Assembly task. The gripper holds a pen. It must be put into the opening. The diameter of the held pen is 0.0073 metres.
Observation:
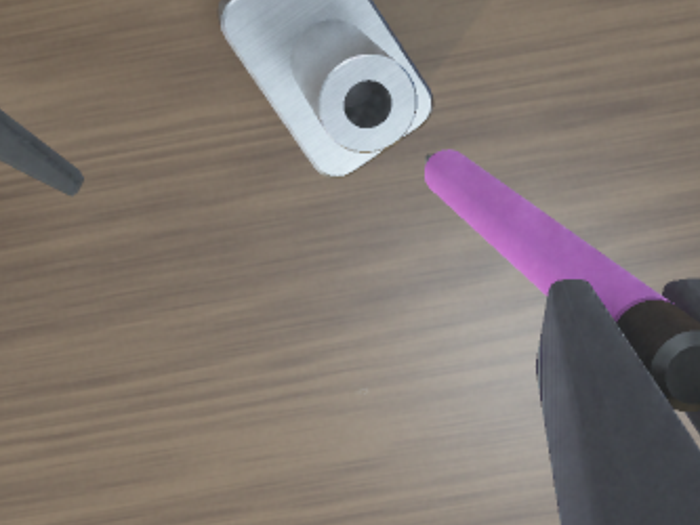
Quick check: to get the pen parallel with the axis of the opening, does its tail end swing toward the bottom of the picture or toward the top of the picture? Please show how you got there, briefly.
Leading end at [427, 156]
50 mm back along its center line: [492, 209]
If it were straight, that would be at [491, 228]
The difference has a component of 19.0 px toward the top of the picture
At about 7.08 px/mm, that's 19.0 / 7.08 = 2.7 mm
Its tail end leans asin(2.7 / 50) = 3° that way, so its leading end points toward the bottom of the picture
So: down
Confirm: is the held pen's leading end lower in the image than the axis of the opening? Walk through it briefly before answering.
Leading end at [427, 156], opening at [367, 104]
Gap along the axis ≈ 35.5 mm
Pushed straight in, it lands at [395, 120]
Its miss has a component of 16.0 px toward the bottom of the picture
Scale that way ≈ 5.14 px/mm
Offset = 16.0 / 5.14 = 3.1 mm
So: yes
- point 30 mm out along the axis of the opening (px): [391, 132]
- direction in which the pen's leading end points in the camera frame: [0.02, -0.27, 0.96]
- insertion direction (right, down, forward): [0.02, -0.32, 0.95]
